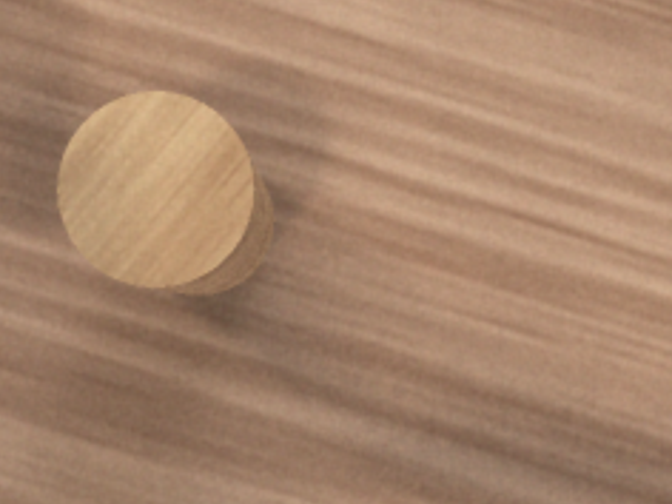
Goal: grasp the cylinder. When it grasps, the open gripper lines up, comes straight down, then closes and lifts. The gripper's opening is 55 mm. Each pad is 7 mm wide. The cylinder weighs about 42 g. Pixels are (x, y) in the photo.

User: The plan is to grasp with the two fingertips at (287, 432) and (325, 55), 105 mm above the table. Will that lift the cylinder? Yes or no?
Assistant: No
